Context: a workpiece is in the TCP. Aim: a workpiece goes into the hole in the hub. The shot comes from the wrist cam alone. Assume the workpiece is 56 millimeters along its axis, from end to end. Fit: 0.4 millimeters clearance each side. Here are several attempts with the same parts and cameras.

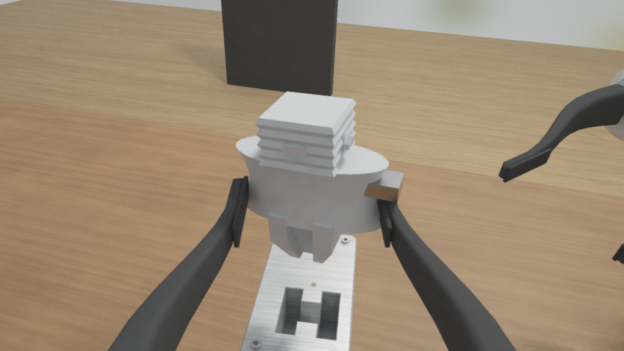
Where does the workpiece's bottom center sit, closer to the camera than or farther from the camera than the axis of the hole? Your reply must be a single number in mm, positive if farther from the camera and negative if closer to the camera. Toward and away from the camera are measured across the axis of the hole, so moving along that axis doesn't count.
3
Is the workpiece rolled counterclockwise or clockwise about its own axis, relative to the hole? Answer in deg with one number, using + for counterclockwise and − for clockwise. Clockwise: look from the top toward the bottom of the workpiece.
-12.9
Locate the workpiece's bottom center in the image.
(312, 248)
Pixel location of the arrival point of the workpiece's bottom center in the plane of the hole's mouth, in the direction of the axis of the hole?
(309, 305)

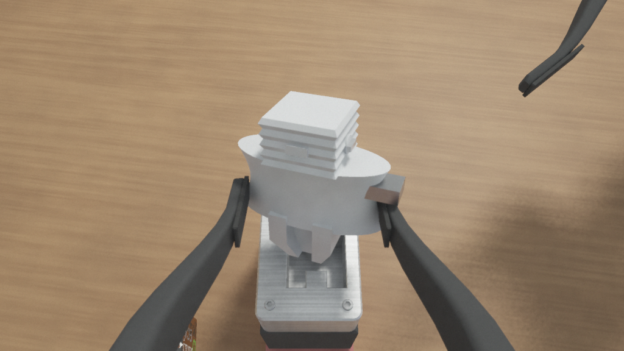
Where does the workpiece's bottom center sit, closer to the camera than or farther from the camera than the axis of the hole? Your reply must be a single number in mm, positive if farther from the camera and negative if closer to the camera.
0
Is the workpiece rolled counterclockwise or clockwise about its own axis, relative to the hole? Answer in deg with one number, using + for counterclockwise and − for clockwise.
-20.9
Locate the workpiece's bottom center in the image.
(311, 248)
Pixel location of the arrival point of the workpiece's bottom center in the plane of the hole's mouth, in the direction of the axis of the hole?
(311, 258)

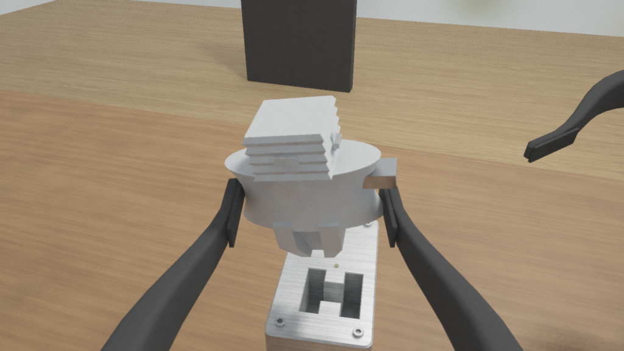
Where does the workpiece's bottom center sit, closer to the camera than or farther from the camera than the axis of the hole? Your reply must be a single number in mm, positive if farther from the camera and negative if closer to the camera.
0
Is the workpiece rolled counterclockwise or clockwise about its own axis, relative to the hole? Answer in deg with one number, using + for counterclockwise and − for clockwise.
-2.0
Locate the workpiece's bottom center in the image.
(320, 244)
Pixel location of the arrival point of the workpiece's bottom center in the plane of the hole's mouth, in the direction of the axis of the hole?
(319, 290)

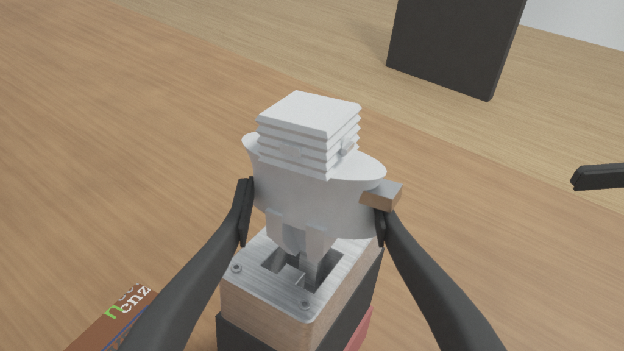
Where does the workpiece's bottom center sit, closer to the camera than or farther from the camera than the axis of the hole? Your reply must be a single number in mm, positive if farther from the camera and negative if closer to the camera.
-1
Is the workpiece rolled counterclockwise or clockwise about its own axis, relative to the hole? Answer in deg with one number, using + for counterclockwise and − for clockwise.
1.4
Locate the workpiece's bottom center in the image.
(310, 248)
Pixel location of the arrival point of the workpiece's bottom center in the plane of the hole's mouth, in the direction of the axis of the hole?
(308, 261)

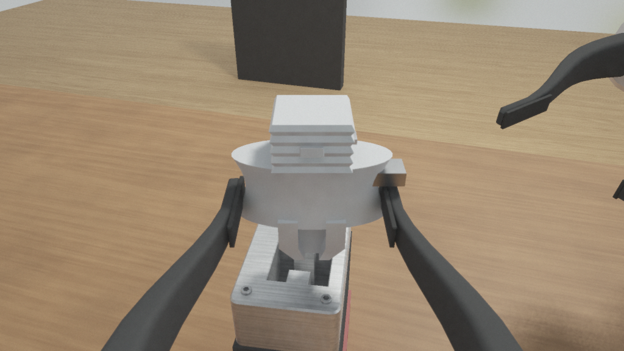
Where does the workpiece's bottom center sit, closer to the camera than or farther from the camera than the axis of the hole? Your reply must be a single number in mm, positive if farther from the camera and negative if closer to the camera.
-5
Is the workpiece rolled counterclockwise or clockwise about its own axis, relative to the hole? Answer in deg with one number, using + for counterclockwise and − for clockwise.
8.1
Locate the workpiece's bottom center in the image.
(312, 248)
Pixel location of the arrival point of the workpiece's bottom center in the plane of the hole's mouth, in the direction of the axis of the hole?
(312, 270)

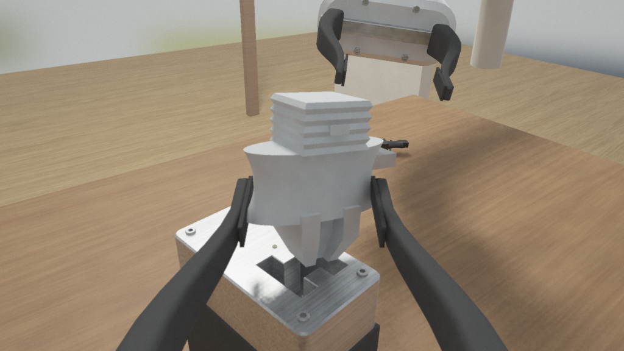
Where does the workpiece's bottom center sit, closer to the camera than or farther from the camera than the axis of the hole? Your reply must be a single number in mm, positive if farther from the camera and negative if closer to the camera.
0
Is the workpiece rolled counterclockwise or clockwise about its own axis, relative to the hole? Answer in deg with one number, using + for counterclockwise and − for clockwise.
-15.9
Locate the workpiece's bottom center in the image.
(312, 255)
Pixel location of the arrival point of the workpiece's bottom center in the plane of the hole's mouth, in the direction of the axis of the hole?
(312, 264)
